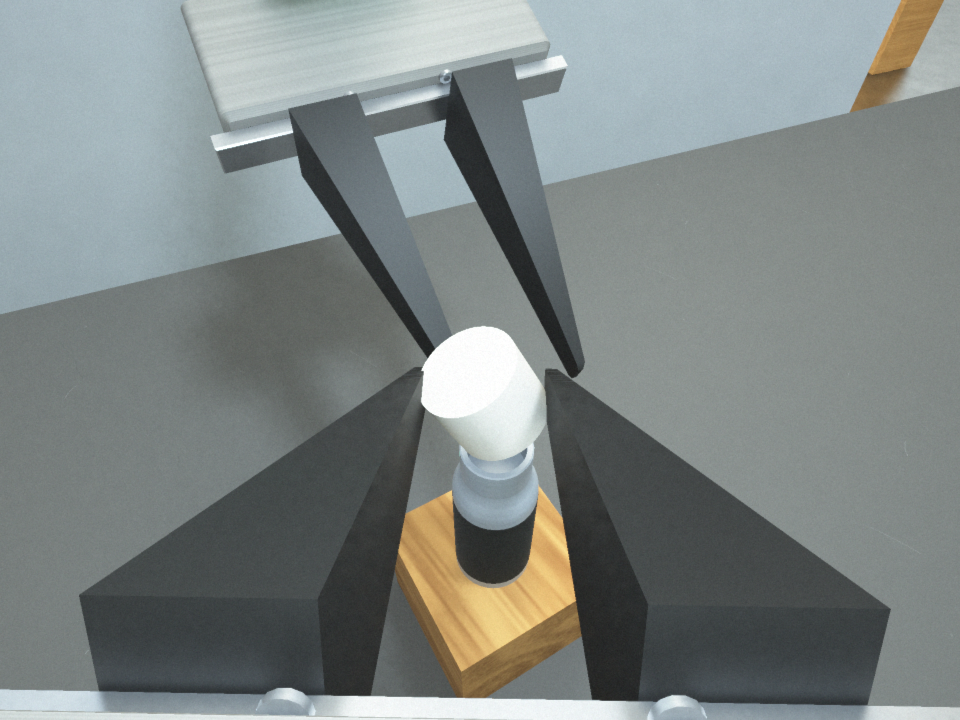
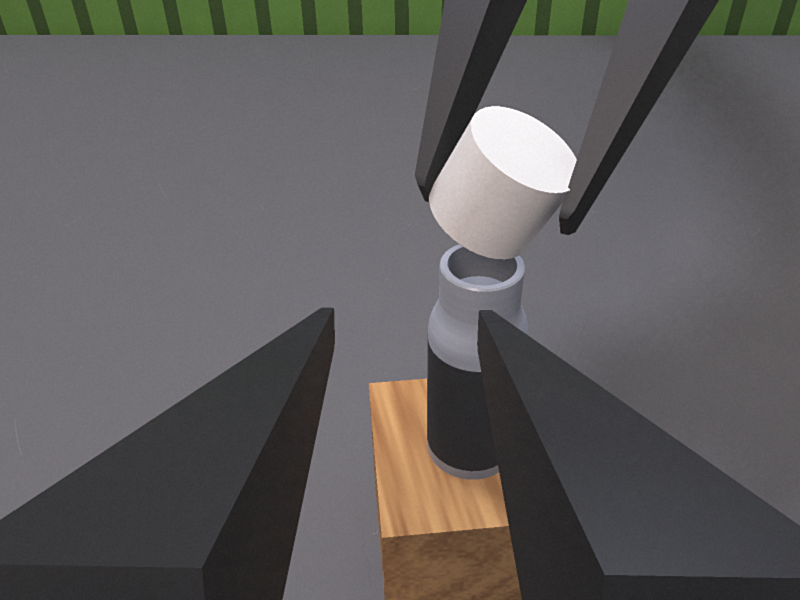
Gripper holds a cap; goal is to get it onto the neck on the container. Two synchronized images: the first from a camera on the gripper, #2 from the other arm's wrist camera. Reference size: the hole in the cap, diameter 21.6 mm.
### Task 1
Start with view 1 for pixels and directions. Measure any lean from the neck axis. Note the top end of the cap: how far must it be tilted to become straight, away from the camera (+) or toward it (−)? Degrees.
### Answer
3.0°
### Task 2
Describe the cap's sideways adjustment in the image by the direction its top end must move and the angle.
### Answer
Right, 25.4°
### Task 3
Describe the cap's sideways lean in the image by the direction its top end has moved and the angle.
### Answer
Left, 25.4°
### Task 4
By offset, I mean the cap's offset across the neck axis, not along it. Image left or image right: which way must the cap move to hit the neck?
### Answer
Image left
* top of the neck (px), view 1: [496, 446]
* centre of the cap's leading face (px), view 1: [502, 416]
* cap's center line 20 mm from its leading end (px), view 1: [468, 372]
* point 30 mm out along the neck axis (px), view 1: [499, 376]
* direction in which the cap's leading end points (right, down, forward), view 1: [0.43, 0.57, 0.70]
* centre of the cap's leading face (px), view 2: [479, 216]
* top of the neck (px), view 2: [482, 263]
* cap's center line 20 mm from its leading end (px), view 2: [523, 151]
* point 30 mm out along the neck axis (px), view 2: [489, 151]
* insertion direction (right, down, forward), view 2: [0.02, 0.77, 0.63]
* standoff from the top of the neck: 13 mm
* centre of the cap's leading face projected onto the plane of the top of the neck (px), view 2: [476, 263]
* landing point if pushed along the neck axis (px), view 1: [501, 445]
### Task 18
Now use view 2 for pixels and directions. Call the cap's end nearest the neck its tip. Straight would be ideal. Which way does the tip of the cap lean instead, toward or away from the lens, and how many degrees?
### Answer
Away from the lens, 7.0°
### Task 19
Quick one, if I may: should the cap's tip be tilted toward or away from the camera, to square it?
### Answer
Toward
